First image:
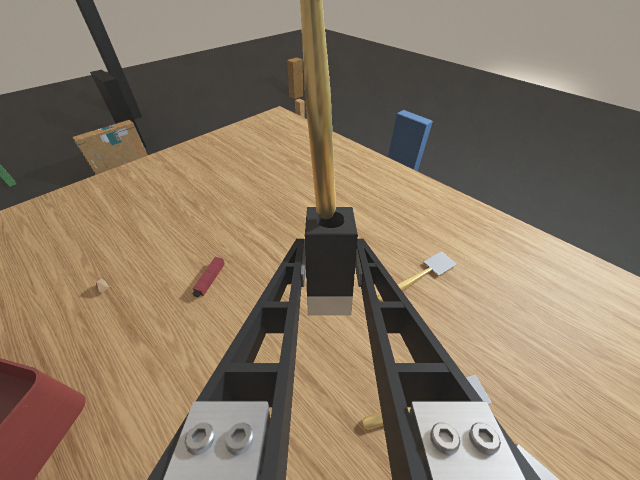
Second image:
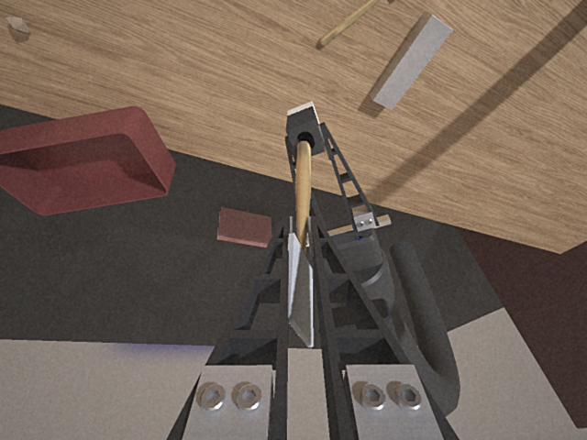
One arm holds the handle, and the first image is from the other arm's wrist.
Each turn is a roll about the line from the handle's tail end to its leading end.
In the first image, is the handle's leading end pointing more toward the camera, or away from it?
Away
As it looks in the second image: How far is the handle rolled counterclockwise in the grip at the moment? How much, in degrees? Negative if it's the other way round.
+19.0
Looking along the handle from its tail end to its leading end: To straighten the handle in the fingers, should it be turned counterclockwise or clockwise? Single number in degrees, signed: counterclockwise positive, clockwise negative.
-19.0
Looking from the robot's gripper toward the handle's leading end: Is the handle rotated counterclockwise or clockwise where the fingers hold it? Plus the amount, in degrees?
Counterclockwise, 19.0°
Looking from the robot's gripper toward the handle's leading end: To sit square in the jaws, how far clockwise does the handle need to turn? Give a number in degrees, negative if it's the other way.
+19.0
